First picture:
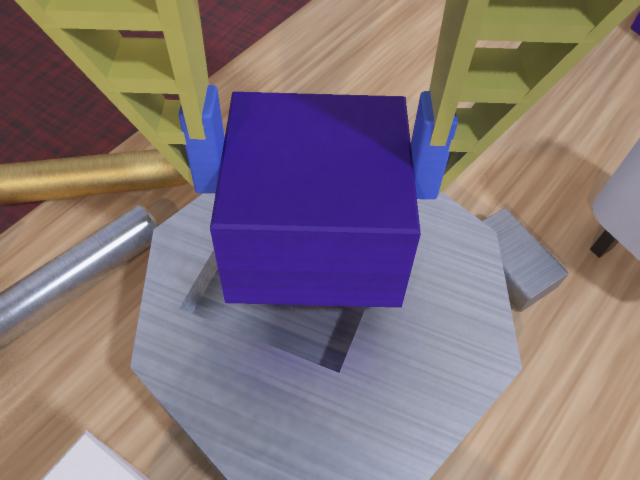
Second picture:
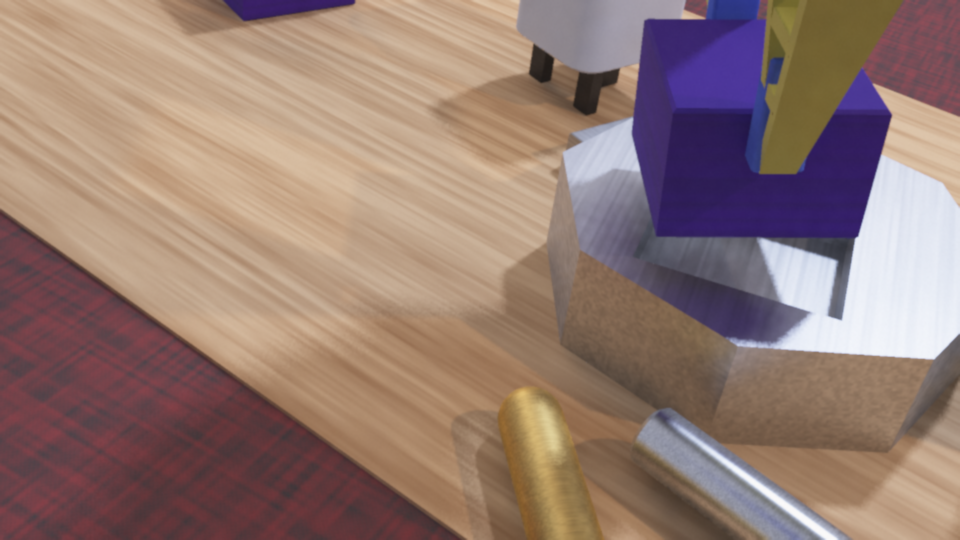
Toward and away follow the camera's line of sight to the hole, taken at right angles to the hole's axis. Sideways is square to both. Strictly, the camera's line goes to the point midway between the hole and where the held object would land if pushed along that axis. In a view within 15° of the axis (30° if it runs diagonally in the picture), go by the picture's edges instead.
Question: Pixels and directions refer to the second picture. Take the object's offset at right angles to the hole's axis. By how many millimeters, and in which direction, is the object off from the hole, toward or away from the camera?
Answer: 4 mm away from the camera
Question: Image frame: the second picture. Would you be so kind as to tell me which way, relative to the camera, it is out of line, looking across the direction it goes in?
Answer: Away from the camera
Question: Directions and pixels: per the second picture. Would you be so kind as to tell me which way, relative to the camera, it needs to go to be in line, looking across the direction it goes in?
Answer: Toward the camera
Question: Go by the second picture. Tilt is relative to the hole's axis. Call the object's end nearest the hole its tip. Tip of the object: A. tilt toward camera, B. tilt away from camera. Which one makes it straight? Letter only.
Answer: A
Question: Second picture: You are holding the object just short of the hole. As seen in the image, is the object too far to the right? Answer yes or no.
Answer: No
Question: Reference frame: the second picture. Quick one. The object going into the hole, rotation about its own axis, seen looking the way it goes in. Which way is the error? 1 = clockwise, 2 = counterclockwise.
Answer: 2
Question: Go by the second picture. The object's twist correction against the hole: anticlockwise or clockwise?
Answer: The twist correction is clockwise.
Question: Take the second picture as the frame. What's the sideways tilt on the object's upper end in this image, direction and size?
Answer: Left, 5.3°
